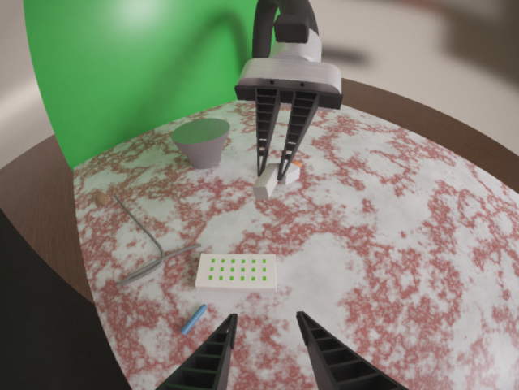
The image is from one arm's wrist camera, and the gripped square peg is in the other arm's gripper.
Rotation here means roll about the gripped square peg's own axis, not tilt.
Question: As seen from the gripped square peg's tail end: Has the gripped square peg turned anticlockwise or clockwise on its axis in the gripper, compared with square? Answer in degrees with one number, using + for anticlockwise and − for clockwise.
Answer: -15
